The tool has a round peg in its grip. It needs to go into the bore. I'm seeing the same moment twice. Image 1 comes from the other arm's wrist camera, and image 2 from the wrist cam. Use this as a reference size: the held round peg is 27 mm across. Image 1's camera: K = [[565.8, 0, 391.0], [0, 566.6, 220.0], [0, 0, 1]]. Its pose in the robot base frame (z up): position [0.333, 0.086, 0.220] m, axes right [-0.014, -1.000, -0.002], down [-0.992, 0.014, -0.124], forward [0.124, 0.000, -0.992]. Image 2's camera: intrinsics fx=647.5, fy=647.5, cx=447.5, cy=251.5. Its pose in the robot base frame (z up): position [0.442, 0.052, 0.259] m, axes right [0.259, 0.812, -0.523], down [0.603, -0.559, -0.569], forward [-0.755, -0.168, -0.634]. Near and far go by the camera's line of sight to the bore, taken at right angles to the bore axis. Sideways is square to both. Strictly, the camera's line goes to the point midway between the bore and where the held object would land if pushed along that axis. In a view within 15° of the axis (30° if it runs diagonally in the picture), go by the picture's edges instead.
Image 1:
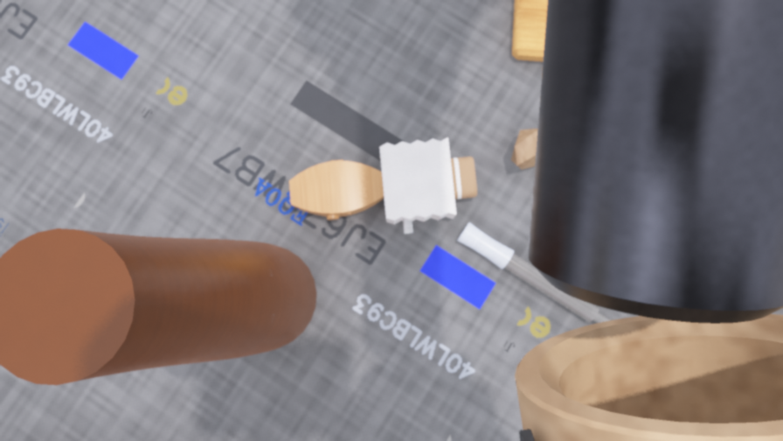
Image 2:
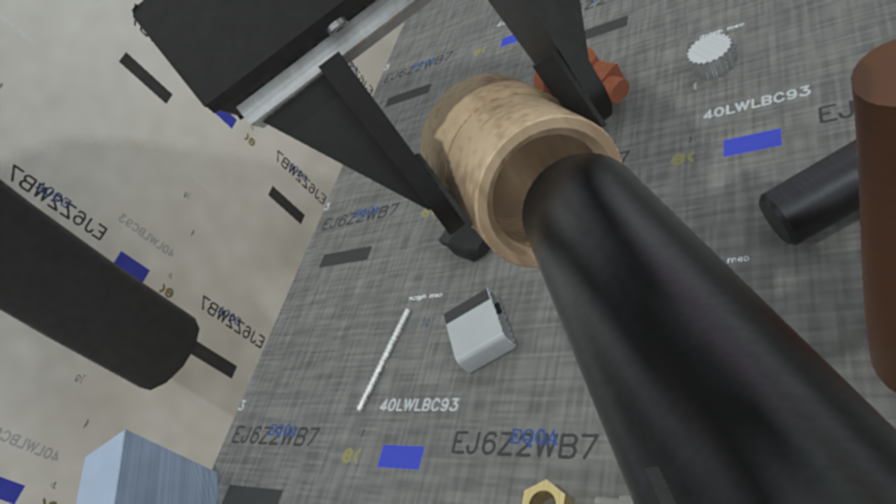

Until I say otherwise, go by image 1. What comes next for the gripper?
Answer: Tilt the round peg's rear end 13.2 degrees left and 3.6 degrees away from the camera, pivoting on its tip. Shift the round peg 0.003 m right and 0.001 m towards the camera. Then push it straight in.
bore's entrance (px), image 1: (692, 357)
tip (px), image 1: (651, 284)
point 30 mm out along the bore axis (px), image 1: (655, 78)
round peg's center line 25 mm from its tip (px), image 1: (680, 49)
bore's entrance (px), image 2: (552, 195)
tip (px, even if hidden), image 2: (580, 208)
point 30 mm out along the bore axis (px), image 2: (617, 247)
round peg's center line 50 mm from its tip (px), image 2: (654, 321)
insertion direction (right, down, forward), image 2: [-0.28, -0.41, 0.87]
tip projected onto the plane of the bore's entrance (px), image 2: (564, 196)
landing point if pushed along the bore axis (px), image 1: (661, 354)
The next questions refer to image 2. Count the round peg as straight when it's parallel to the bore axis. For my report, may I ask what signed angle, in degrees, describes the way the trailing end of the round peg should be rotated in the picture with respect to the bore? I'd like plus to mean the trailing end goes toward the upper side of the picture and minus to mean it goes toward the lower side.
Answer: +7.8°
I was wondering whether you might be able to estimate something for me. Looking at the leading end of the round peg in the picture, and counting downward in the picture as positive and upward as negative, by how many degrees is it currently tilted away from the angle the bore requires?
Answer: -7.8°
